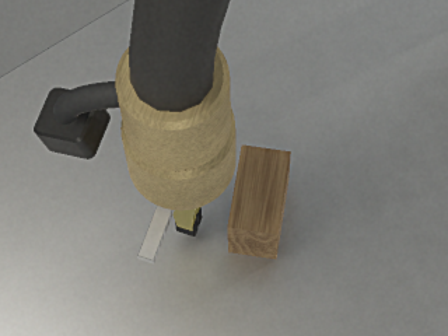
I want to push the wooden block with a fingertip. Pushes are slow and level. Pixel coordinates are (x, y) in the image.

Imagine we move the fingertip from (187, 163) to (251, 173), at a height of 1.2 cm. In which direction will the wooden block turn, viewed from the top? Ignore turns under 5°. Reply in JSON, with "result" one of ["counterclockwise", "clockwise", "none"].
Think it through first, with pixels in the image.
In the image, it goes mostly right.
The center of mass is at (259, 202). Projected to the push's height, it's at (259, 209).
The push's line passes above the center of mass.
Pushing right, above the center of mass, turns it clockwise.
Answer: {"result": "clockwise"}
